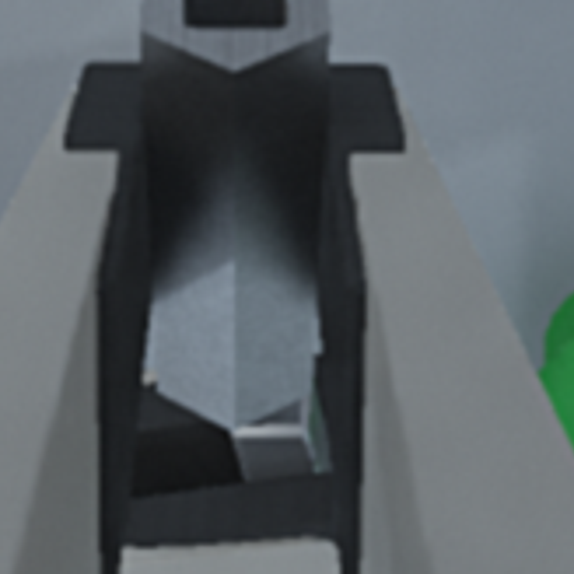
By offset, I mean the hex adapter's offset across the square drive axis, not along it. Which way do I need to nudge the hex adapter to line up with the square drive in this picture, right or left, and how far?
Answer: Right, 1.8 mm

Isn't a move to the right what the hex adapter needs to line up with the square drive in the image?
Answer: Yes

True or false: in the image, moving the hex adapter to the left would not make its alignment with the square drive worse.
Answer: False

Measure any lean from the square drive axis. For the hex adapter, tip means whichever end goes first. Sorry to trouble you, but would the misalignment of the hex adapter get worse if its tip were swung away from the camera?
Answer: Yes

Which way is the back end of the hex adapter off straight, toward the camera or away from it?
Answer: Toward the camera, by 3°.

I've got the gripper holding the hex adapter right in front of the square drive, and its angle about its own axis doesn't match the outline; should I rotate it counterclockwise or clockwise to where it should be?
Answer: Rotate it 4° clockwise.

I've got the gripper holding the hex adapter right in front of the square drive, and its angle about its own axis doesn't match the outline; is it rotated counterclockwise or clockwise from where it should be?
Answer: It's rotated 4° counterclockwise from where it should be.

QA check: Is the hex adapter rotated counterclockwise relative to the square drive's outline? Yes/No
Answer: Yes

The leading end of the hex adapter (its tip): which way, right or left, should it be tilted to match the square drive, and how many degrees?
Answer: Right, 9°
